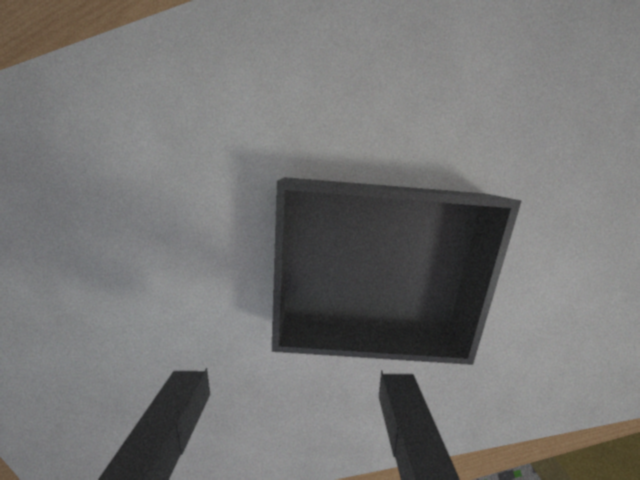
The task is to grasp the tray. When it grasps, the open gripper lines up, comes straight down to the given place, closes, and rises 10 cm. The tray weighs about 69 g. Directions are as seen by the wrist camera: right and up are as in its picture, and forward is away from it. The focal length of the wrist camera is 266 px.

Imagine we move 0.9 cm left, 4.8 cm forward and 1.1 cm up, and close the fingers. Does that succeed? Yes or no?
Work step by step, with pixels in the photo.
Open fingertips: [225, 324] and [348, 326]
Their height above the table: 0.6 cm
Way in: a finger hits the tray at [352, 356].
Answer: No
